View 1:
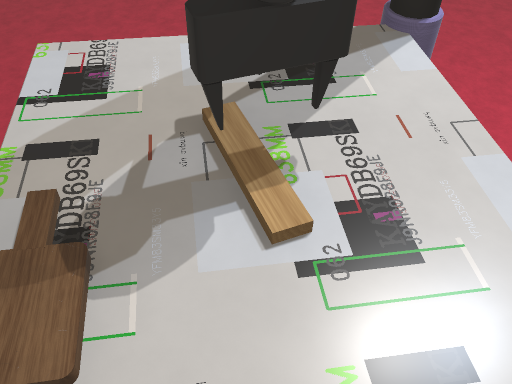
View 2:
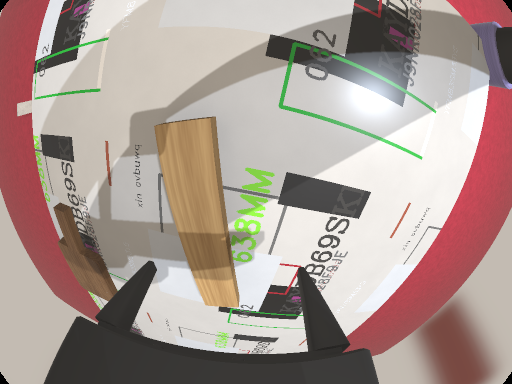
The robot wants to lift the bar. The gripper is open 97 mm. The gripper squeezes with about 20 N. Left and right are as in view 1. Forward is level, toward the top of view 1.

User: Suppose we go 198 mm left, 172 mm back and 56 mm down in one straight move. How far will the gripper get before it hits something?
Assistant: About 186 mm
